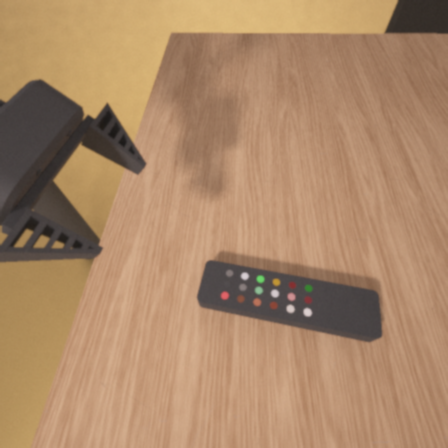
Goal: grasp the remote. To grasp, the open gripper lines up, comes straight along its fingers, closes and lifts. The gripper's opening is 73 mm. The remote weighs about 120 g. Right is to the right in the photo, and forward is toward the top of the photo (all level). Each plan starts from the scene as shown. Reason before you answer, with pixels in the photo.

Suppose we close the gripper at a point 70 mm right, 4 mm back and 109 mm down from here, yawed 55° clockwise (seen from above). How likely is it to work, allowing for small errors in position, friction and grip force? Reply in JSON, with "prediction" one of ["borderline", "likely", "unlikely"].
Open fingertips: (188, 283) and (251, 257)
Their height above the table: 12 mm
Way in: clear.
The fingers overlap it by 14 mm from their tips.
They meet a corner or a slope.
That's too steep for friction to hold.
Answer: {"prediction": "unlikely"}

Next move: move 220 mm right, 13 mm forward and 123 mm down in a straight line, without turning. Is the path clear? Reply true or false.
Path of the gripper's tip: (122, 207) to (354, 260)
Height above the table: 121 mm to -2 mm
After 200 mm, a finger hits the remote at (313, 289).
Answer: false

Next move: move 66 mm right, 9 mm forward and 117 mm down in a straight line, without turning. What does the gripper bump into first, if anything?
Path of the gripper's tip: (122, 207) to (218, 262)
Height above the table: 121 mm to 3 mm
After 116 mm, a finger hits the remote at (198, 290).
Answer: The remote

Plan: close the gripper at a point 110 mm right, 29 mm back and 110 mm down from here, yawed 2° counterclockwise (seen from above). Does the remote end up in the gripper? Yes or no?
Open fingertips: (256, 330) and (264, 261)
Their height above the table: 11 mm
Way in: clear.
The fingers overlap it by 21 mm from their tips.
Width at the pads: 46 mm
Once gripped, the pads press on it head-on.
Weight: about 120 g
Center of mass: (285, 298)
The pads can hold that.
Answer: Yes

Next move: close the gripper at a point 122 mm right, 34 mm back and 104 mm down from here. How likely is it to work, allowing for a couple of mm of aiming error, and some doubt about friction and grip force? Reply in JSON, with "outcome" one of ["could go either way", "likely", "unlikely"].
Open fingertips: (268, 334) and (277, 262)
Their height above the table: 17 mm
Way in: clear.
The fingers overlap it by 11 mm from their tips.
Width at the pads: 45 mm
Once gripped, the pads press on it head-on.
Weight: about 120 g
Center of mass: (285, 298)
The pads can hold that.
Answer: {"outcome": "likely"}
